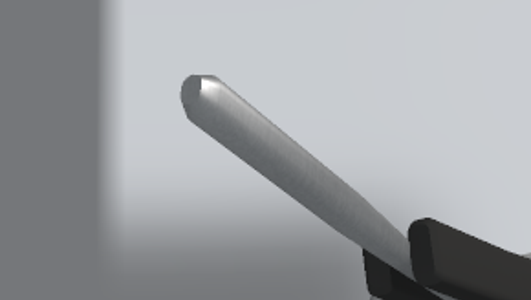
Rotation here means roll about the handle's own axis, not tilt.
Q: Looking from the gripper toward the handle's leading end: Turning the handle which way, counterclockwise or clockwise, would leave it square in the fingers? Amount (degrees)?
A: 9° clockwise
